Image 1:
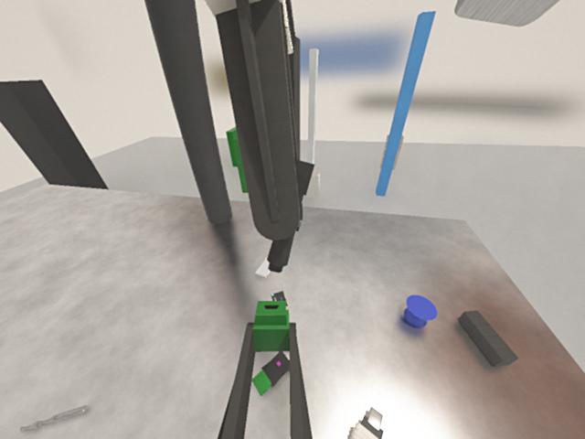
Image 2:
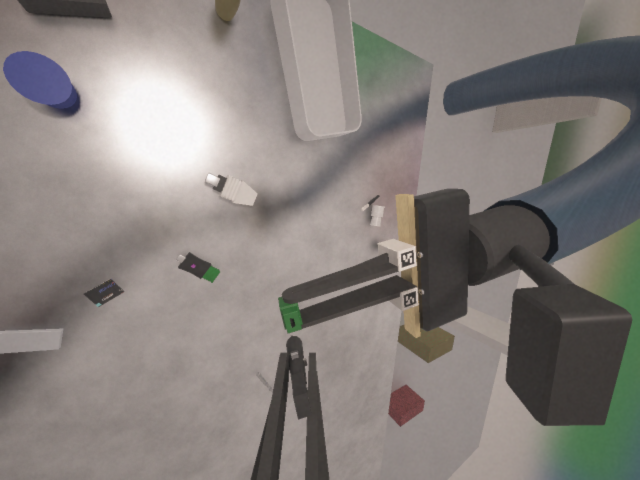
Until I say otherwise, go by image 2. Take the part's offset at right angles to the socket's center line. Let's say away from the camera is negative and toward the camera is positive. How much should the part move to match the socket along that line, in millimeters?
-2.1 mm
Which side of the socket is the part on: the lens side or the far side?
the lens side
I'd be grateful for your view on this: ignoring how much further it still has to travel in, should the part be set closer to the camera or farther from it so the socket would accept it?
farther
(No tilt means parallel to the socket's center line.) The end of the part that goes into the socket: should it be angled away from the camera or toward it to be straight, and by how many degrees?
Toward the camera, 14.5°
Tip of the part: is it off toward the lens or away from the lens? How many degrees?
Away from the lens, 14.5°
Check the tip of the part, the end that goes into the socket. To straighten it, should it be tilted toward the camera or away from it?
Toward the camera
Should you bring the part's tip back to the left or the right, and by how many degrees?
The left, 1.7°
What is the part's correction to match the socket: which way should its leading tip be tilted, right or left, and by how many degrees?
Left, 1.7 degrees
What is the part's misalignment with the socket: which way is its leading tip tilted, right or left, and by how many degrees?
Right, 1.7 degrees
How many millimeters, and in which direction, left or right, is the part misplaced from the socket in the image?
1.7 mm, left
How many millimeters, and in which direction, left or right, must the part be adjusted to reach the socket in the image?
1.7 mm, right
